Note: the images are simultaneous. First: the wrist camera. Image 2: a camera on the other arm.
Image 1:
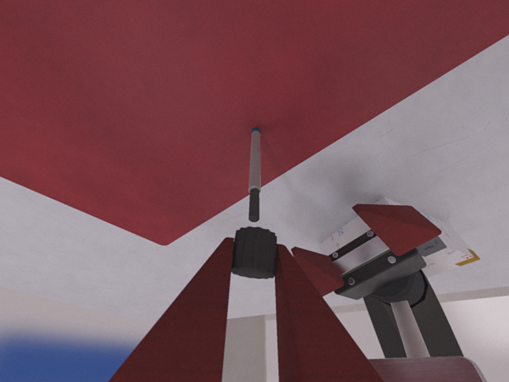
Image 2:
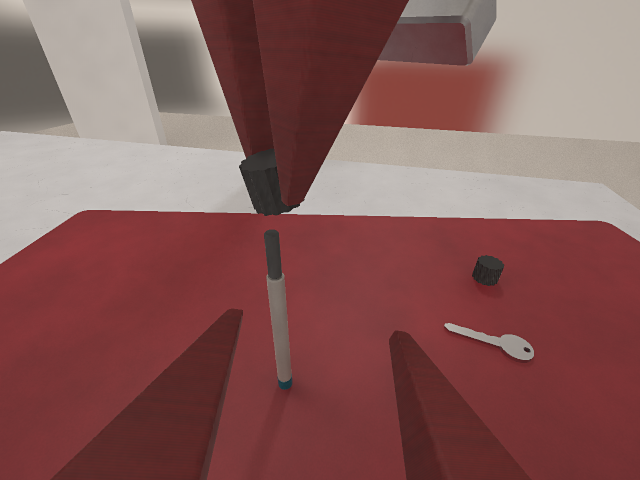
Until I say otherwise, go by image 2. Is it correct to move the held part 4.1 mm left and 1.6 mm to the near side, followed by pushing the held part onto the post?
No. Tilt the held part's back end 11° right, pivoting on its leading end. Then make that move, and slide it straight on.
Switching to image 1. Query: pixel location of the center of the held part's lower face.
(256, 235)
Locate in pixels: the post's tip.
(253, 219)
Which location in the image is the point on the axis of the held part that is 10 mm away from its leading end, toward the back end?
(253, 257)
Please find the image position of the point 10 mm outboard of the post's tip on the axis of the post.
(253, 236)
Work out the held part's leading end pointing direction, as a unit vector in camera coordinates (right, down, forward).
[0.11, -0.81, 0.58]
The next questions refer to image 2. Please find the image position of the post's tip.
(271, 232)
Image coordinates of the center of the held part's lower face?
(279, 201)
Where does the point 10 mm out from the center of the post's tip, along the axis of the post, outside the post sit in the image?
(269, 208)
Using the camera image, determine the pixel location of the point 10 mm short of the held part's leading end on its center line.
(272, 176)
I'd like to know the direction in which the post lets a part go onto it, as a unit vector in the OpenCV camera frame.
[-0.01, 0.84, 0.54]
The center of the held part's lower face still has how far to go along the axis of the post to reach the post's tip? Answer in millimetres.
11.9 mm
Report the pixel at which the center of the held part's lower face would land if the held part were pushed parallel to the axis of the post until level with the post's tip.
(281, 229)
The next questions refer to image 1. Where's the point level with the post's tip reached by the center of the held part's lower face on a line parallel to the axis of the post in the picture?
(256, 214)
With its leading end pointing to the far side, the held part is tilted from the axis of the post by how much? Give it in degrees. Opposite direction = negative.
-10
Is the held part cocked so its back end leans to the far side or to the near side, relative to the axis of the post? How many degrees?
10° to the far side
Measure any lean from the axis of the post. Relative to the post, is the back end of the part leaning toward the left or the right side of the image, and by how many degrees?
Toward the left side, 5 degrees
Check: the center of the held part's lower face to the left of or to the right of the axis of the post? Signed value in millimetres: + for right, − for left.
1.2
